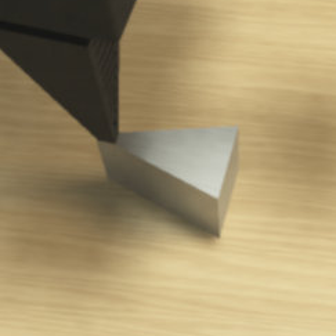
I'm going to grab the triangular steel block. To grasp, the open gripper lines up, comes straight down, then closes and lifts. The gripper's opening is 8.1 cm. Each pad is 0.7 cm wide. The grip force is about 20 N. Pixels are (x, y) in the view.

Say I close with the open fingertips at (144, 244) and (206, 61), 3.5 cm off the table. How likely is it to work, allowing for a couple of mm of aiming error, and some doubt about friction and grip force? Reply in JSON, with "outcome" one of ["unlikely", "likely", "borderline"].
{"outcome": "unlikely"}
